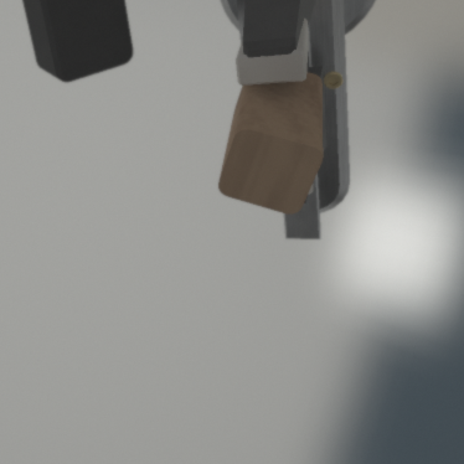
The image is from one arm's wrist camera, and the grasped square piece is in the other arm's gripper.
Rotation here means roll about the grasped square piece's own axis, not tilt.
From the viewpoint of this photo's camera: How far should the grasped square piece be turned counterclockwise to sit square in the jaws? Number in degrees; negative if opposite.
21
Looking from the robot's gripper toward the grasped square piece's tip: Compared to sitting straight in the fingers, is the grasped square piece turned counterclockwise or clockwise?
Counterclockwise
